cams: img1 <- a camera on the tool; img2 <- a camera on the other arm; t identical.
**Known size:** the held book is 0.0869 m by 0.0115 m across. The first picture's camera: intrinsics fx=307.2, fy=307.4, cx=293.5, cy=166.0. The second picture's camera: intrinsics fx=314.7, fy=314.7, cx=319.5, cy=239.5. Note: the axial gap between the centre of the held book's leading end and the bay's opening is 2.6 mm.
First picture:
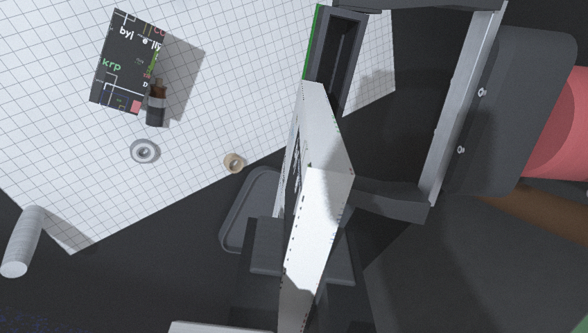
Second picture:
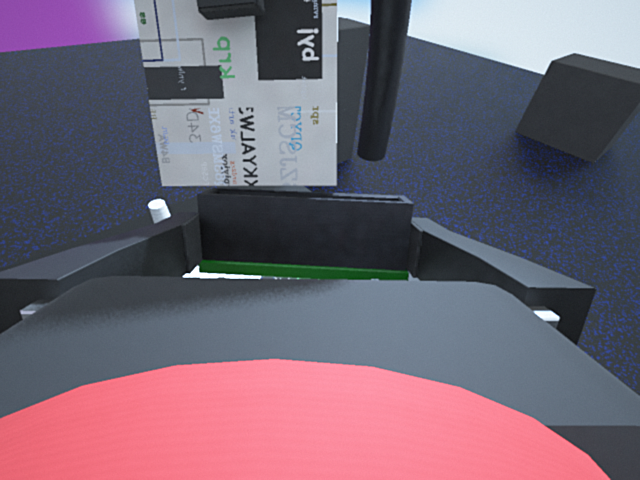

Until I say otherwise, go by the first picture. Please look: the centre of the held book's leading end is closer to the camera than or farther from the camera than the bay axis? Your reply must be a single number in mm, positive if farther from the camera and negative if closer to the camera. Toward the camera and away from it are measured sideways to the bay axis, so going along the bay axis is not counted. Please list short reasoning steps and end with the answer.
The first picture: leading end at (294, 158), bay at (323, 110)
The second picture: leading end at (250, 184), bay at (305, 194)
Let g be the gap along the axis, d the offset away from the first picture's camera, and s the offset to the right in the first picture
s ≈ -19.8 mm
In the first picture it looks 19.0 mm out along the axis: 0.29 g + 0.94 d + 0.2 s = 19.0
In the second picture it looks 4.6 mm out along the axis: 0.99 g - 0.04 d - 0.15 s = 4.6
Solving: g = 2.6 mm, d = 23.6 mm
Final answer: 23.6

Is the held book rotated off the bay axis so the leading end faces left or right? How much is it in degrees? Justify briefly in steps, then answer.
Leading end at (294, 158)
50 mm back along its center line: (294, 212)
If it were straight, that would be at (296, 208)
The difference has a component of 2.3 px left
At about 2.39 px/mm, that's 2.3 / 2.39 = 1.0 mm
Its back end leans asin(1.0 / 50) = 1° that way, so its leading end points right
Final answer: Right, 1°

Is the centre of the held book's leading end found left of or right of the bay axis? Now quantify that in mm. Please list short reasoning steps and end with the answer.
Leading end at (294, 158), bay at (323, 110)
Gap along the axis ≈ 2.6 mm
Pushed straight in, it lands at (294, 156)
Its miss has a component of 36.1 px left
Scale that way ≈ 1.82 px/mm
Offset = 36.1 / 1.82 = 19.8 mm
Final answer: Left, 19.8 mm

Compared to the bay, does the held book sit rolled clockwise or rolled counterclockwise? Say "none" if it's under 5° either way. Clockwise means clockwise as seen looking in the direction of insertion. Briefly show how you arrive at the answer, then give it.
Across its leading end, its midline runs from (284, 156) to (304, 160)
Matched to the bay, that would run from (284, 156) to (304, 160)
So it's rolled about 0°
Final answer: none

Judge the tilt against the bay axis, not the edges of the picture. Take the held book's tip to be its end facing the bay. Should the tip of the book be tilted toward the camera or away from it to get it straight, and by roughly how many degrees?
Away from the camera, 2°

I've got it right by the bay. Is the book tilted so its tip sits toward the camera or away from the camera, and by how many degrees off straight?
Tip toward the camera, 2°
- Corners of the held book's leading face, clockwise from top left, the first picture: (299, 79), (322, 83), (290, 220), (272, 217)
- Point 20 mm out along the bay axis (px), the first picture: (327, 121)
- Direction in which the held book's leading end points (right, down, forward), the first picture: [0.00, -0.48, 0.88]
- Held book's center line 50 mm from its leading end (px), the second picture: (243, 75)
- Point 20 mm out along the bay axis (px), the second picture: (306, 151)
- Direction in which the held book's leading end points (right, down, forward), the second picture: [0.01, 0.96, 0.29]
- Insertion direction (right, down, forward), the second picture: [-0.03, 0.96, 0.29]
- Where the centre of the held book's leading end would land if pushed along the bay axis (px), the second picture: (251, 189)

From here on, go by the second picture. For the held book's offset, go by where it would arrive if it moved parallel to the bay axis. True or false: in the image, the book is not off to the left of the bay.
False

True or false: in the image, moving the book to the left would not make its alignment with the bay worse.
False

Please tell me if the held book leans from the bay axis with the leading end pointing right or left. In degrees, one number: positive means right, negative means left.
2
